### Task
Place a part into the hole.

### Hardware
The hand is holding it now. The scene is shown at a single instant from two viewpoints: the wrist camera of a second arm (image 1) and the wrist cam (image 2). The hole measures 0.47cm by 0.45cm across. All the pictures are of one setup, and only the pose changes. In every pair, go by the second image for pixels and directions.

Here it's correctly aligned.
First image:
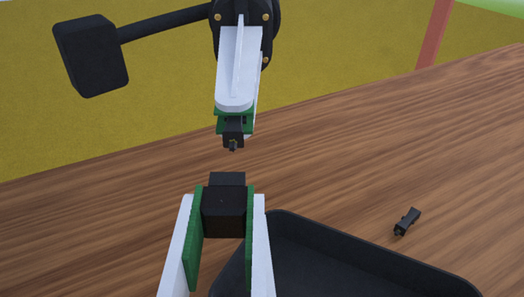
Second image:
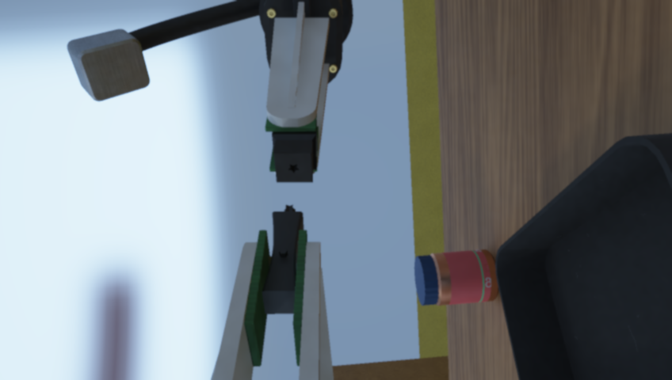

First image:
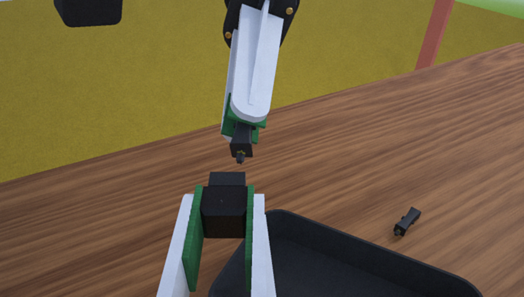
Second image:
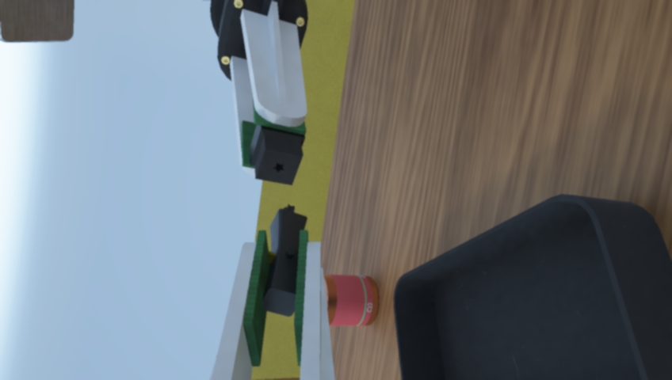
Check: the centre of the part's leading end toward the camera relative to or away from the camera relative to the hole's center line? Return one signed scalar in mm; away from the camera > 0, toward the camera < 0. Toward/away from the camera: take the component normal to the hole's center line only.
4.8

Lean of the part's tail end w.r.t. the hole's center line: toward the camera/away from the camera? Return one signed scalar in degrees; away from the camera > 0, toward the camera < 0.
0.5

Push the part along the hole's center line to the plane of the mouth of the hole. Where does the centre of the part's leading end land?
[285, 177]

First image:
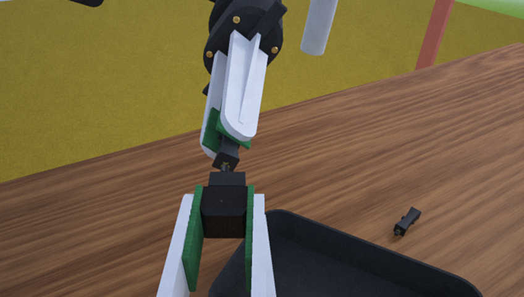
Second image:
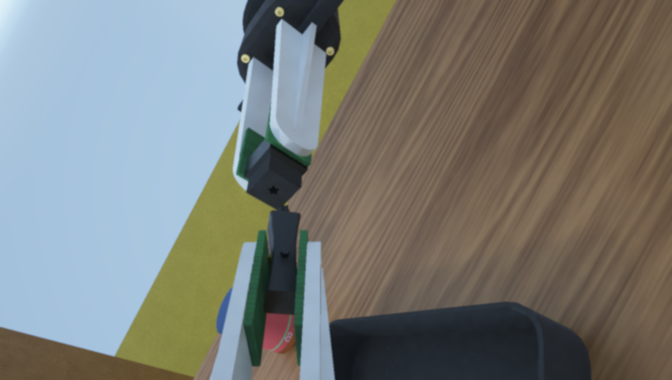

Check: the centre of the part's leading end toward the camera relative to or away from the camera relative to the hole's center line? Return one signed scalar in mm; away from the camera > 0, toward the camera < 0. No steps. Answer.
-0.8

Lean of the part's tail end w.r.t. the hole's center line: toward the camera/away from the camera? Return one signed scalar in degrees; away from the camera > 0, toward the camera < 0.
1.2

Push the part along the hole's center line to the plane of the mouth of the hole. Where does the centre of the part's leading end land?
[285, 189]
